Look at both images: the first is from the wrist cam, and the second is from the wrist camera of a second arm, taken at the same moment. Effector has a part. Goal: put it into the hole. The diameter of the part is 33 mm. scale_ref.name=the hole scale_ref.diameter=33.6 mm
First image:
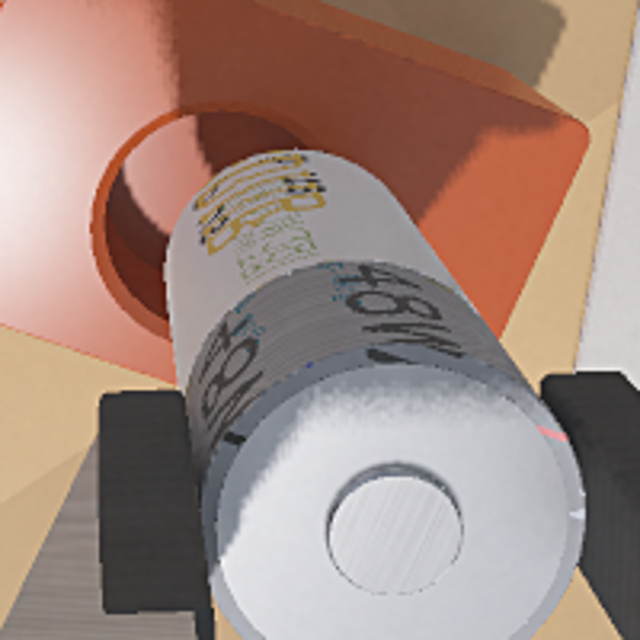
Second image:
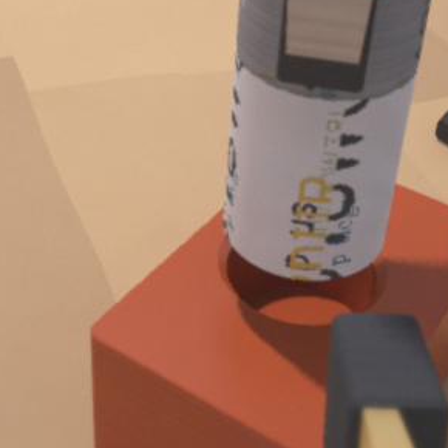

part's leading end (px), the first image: [291, 270]
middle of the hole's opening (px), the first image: [221, 228]
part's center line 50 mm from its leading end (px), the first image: [366, 462]
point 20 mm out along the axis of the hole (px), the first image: [235, 279]
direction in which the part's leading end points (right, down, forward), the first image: [0.01, -0.20, 0.98]
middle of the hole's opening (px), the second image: [302, 263]
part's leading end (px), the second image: [303, 226]
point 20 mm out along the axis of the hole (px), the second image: [311, 191]
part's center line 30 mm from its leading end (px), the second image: [319, 102]
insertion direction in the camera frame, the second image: [-0.05, 0.83, 0.55]
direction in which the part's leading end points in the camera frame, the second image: [-0.05, 0.83, 0.55]
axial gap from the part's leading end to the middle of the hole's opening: 16.5 mm
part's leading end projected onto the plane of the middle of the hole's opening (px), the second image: [295, 285]
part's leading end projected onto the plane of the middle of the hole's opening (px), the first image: [274, 229]
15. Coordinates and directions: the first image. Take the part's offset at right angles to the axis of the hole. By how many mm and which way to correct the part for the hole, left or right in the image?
7.2 mm left
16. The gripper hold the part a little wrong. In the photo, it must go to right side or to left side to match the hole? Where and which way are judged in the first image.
Left side
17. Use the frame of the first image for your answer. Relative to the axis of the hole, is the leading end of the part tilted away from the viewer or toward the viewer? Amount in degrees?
0°
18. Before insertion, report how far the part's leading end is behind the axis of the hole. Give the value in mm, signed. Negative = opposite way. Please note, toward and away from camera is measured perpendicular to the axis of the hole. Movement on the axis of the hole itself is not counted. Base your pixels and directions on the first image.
2.6
